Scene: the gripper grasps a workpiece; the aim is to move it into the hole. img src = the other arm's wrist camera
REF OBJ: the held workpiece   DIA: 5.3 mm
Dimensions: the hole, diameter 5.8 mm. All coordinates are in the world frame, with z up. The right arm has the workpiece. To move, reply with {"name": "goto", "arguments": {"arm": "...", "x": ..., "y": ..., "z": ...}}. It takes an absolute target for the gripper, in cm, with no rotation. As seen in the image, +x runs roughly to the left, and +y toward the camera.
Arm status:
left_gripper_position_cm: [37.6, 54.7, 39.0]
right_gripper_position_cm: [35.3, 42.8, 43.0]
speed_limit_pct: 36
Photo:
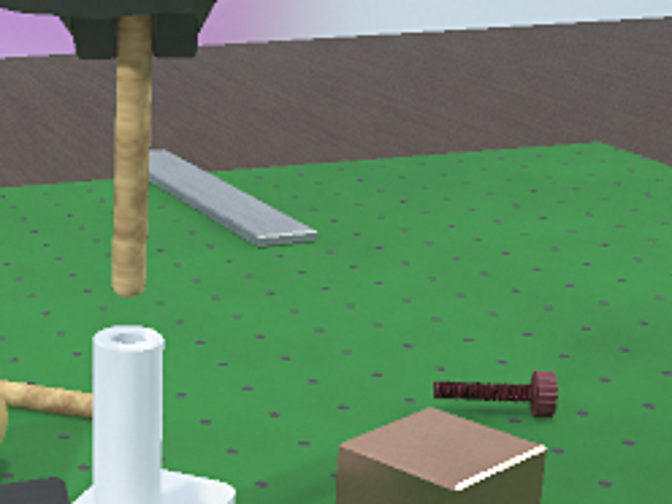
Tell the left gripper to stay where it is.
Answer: {"name": "goto", "arguments": {"arm": "left", "x": 37.6, "y": 54.7, "z": 39.0}}
